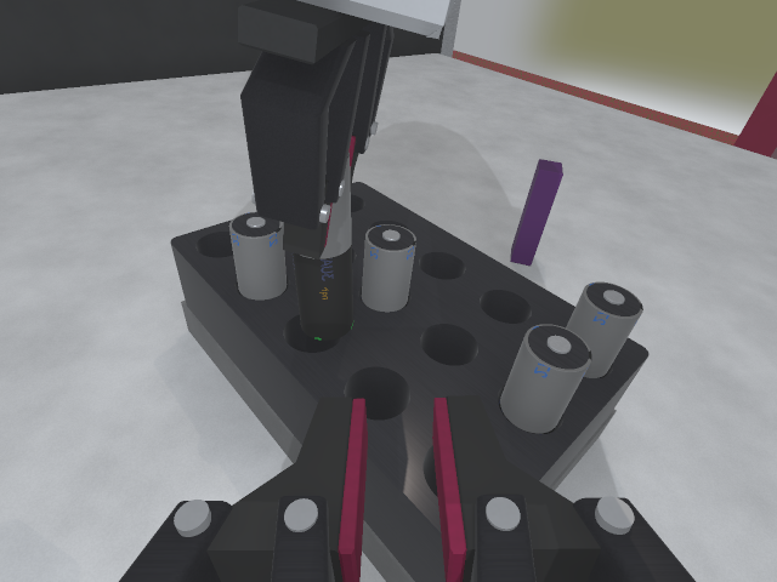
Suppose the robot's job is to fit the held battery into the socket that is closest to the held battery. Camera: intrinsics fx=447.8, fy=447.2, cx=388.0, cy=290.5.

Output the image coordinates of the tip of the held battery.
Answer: (327, 322)
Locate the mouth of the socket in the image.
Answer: (313, 331)
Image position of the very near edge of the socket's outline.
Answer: (313, 352)
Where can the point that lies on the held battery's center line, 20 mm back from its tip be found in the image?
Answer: (324, 283)
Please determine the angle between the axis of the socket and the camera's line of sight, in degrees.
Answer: 46 deg
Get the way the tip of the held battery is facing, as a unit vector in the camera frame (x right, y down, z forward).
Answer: [-0.03, 0.79, 0.62]
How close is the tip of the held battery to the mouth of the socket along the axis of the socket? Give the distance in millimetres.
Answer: 3 mm
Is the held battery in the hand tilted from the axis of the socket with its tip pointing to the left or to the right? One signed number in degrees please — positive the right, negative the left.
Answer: +3
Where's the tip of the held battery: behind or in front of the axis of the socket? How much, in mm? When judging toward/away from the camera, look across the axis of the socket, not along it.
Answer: Behind, 1 mm
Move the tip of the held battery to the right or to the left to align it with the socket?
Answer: Left
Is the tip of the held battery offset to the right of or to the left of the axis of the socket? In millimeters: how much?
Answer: Right, 6 mm
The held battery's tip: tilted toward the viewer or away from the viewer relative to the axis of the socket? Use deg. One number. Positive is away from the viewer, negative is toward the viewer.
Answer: -1
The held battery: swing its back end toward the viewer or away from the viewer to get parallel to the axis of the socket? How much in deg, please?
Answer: Toward, 1 deg
